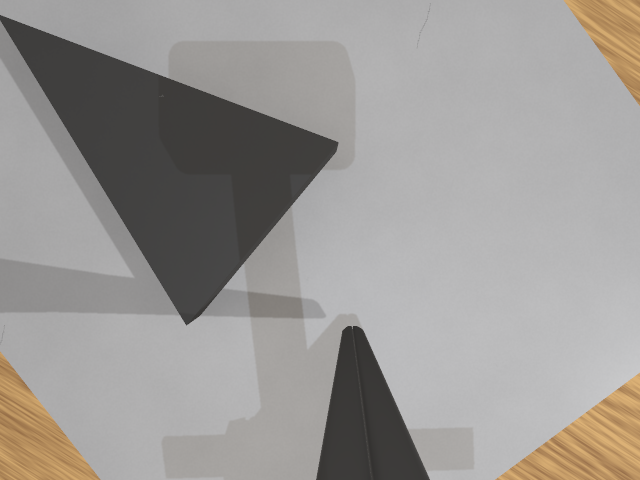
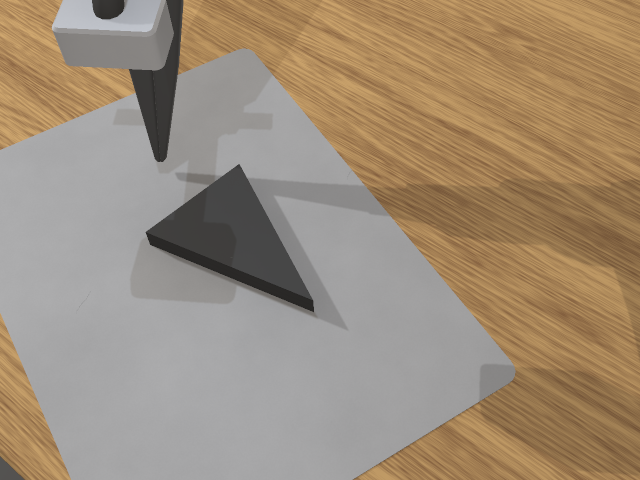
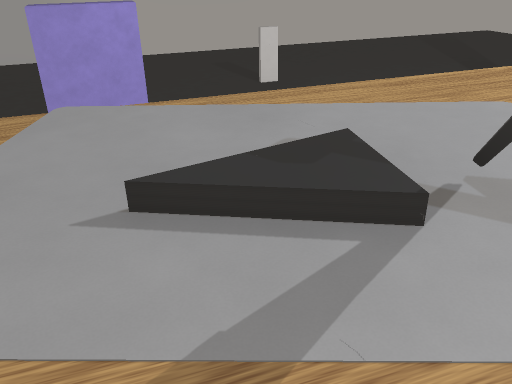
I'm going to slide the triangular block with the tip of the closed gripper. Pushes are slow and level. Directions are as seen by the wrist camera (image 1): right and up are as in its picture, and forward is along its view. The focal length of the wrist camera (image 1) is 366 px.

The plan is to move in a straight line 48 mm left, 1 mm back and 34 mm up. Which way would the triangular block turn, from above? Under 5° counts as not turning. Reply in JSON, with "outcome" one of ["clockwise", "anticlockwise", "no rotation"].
{"outcome": "clockwise"}
